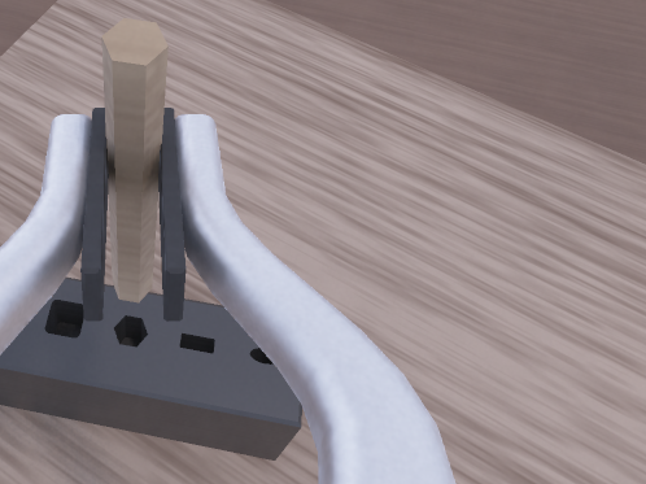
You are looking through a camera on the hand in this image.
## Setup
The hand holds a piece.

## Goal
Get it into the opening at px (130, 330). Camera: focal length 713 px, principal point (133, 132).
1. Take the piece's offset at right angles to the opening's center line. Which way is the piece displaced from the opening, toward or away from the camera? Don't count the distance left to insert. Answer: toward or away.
toward
